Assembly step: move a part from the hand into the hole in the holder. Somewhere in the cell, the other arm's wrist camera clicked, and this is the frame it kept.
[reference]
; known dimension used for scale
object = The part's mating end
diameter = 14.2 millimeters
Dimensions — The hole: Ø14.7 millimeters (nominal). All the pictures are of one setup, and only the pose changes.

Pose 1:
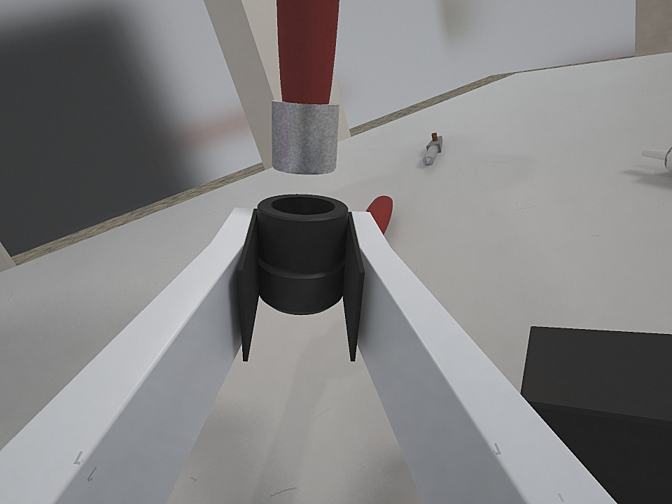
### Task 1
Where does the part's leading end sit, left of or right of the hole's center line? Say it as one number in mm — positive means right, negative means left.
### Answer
0.0
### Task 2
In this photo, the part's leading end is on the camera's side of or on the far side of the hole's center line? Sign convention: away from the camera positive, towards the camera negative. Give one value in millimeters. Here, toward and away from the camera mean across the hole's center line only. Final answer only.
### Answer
0.0
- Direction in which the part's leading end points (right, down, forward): [-0.06, 0.92, 0.38]
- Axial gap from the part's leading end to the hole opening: 8.5 mm

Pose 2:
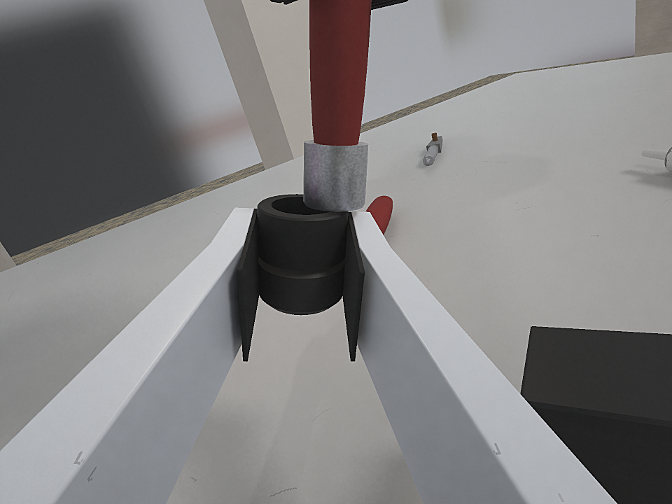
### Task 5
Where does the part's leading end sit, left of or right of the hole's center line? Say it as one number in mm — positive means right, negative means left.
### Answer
7.1
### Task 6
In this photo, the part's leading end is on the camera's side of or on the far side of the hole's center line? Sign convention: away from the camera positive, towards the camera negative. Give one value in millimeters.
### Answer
0.2
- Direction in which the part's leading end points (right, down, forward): [-0.04, 0.94, 0.34]
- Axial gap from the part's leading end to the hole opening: 0.5 mm

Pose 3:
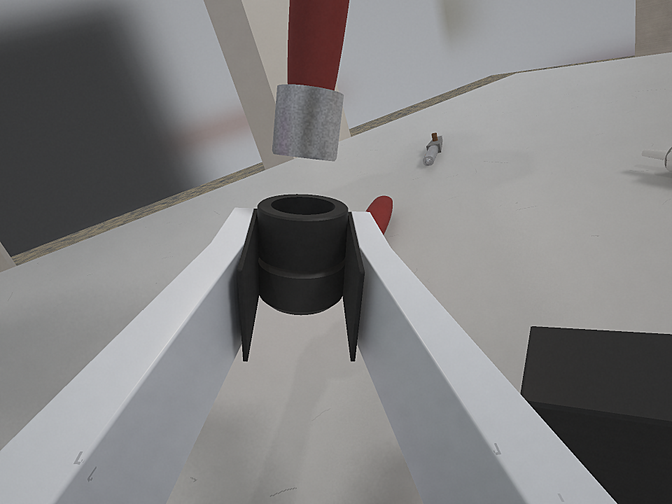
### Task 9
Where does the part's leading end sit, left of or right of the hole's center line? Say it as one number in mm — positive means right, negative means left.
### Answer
0.0
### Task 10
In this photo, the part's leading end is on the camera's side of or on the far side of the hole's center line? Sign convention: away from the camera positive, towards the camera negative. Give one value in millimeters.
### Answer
-0.2
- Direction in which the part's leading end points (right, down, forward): [-0.12, 0.97, 0.23]
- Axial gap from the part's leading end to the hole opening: 10.8 mm

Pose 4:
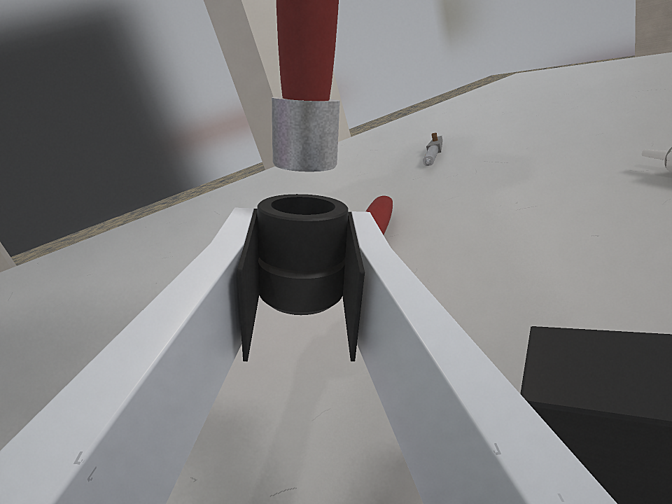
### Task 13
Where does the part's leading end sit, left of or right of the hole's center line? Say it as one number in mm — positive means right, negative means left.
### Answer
0.2
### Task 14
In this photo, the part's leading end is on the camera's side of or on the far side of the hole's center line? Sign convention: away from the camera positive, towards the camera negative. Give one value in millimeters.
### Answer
0.1
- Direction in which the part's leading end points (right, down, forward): [-0.05, 0.92, 0.39]
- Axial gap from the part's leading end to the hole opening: 9.1 mm

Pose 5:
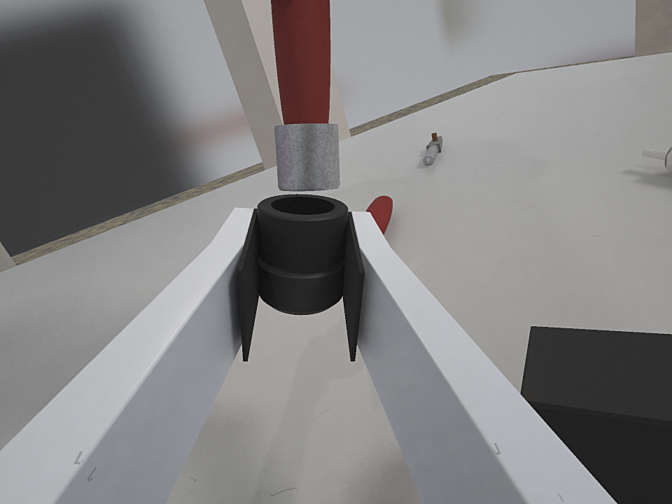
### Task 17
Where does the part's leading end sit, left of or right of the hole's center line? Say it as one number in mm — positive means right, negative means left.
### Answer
1.3
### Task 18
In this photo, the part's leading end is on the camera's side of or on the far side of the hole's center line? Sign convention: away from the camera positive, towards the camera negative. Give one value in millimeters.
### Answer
1.2
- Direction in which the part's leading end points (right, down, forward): [0.03, 0.97, 0.23]
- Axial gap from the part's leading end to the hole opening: 3.6 mm

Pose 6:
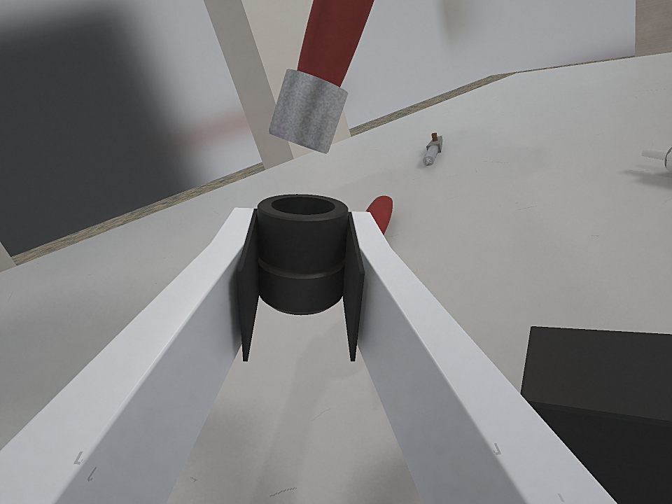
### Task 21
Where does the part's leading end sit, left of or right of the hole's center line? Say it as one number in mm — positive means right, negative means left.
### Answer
-1.5
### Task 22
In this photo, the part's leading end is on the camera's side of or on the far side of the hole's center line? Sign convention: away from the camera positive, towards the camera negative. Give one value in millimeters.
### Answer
3.9
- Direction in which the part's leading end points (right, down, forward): [-0.33, 0.91, 0.23]
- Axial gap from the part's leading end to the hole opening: 13.2 mm

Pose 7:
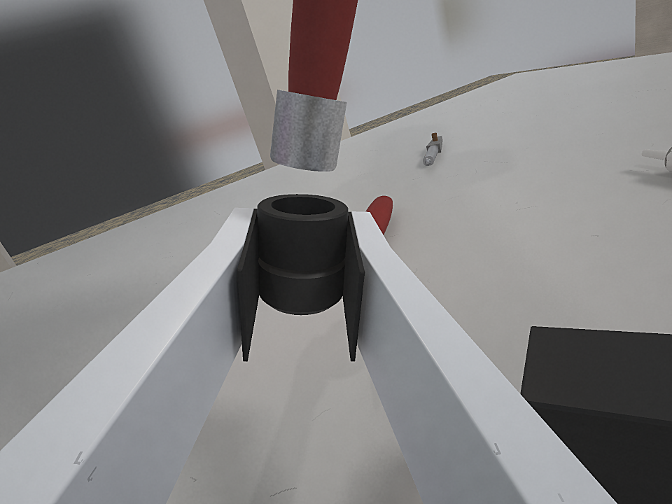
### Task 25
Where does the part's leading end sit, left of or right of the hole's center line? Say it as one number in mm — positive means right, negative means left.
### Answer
-0.2
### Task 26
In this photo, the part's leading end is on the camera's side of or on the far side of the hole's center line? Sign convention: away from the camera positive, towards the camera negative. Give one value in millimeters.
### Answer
-3.4
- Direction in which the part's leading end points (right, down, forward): [-0.17, 0.92, 0.34]
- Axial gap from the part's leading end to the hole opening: 10.0 mm

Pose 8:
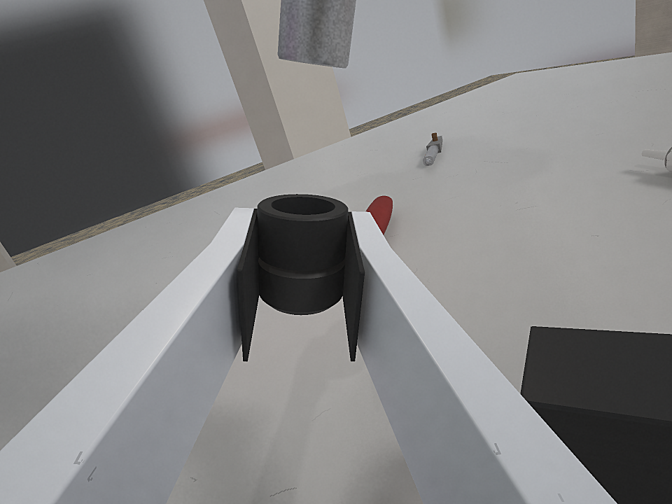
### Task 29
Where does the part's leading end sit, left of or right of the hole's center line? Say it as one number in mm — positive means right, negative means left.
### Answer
1.3
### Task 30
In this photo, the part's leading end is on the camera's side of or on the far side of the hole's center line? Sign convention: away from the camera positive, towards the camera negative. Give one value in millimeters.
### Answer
-1.0
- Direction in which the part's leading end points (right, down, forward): [-0.13, 0.91, 0.38]
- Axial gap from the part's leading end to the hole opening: 29.7 mm
